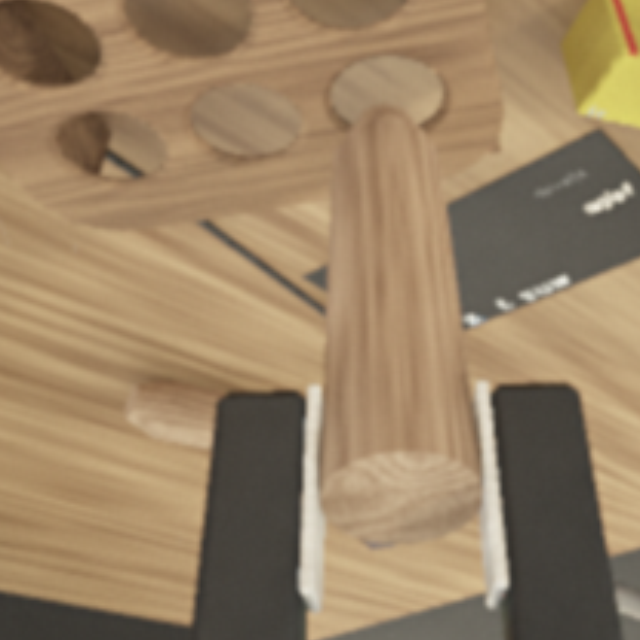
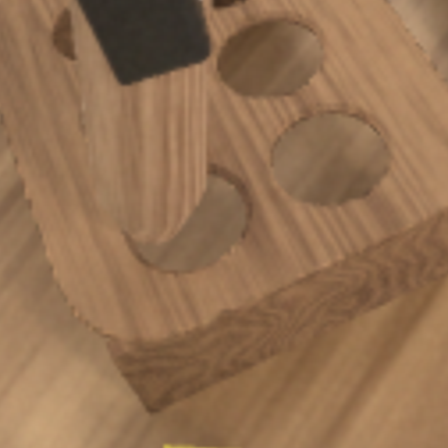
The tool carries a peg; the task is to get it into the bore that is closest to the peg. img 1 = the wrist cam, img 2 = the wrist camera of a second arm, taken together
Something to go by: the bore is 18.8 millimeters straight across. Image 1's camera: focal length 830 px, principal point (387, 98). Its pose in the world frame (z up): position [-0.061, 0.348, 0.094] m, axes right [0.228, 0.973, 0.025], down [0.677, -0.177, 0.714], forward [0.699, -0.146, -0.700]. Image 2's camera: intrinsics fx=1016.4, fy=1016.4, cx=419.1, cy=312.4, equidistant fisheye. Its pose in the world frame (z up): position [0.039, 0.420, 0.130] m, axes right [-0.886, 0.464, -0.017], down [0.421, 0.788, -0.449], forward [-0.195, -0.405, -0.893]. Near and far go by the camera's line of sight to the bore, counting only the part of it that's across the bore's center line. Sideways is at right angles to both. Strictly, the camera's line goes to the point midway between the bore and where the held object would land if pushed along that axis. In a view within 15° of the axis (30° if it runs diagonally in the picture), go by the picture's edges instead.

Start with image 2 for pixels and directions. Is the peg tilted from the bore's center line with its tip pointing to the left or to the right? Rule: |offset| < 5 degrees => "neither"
left

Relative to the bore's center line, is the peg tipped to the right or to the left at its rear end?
right
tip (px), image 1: (384, 128)
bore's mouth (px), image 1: (387, 101)
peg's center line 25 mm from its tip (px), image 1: (389, 231)
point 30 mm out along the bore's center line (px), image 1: (392, 256)
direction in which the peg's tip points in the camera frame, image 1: [-0.03, -0.56, 0.83]
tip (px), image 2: (152, 217)
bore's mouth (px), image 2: (186, 216)
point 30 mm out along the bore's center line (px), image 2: (140, 96)
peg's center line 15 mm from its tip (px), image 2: (148, 159)
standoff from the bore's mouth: 1.1 mm
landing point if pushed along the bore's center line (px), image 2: (154, 221)
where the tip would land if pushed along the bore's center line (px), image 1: (384, 123)

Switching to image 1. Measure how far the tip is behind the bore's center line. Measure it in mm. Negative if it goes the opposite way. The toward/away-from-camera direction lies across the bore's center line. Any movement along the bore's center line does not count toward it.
5.2

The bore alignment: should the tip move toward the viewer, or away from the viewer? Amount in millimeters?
5.2 mm toward
